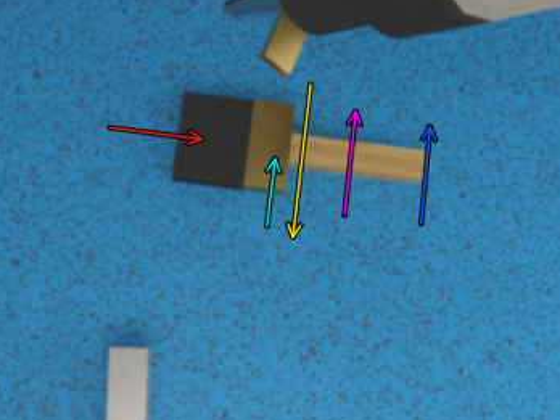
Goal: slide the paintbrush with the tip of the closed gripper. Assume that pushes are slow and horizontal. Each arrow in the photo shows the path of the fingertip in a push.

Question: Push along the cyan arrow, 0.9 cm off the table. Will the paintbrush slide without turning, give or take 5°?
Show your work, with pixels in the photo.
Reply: The push goes from (266, 226) to (275, 159).
In the photo, it goes mostly up.
The center of mass is at (276, 148).
The push's line passes through the center of mass.
Pushing up, through the center of mass, slides it with almost no turn.
Answer: Yes.
